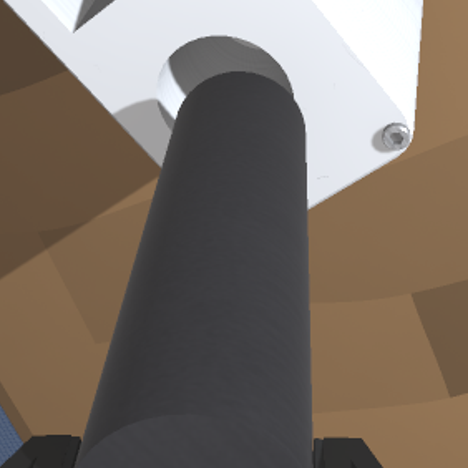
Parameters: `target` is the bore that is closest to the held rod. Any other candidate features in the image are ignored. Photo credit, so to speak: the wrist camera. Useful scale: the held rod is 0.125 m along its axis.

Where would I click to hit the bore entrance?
(225, 100)
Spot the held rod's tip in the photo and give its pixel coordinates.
(240, 134)
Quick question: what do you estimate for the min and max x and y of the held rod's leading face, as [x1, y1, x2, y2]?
[174, 71, 305, 195]
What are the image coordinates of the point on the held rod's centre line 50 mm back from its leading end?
(227, 234)
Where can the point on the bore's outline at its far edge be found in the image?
(206, 155)
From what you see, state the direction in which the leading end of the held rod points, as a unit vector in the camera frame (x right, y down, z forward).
[0.02, -0.44, 0.90]
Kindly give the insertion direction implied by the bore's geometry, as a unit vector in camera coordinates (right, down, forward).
[0.14, -0.58, 0.81]
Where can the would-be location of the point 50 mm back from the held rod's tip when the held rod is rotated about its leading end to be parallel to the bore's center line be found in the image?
(194, 272)
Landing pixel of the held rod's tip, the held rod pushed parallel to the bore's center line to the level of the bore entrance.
(251, 100)
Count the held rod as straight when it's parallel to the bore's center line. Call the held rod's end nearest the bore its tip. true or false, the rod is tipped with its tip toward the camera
false
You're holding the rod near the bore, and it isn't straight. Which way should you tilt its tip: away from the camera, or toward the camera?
toward
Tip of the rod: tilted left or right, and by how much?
Left by 3.5°
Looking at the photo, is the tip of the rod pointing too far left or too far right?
It's pointing too far left.
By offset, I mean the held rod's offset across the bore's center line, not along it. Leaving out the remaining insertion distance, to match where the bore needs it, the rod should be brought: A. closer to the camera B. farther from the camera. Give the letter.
B
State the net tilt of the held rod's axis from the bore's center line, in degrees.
11.8°
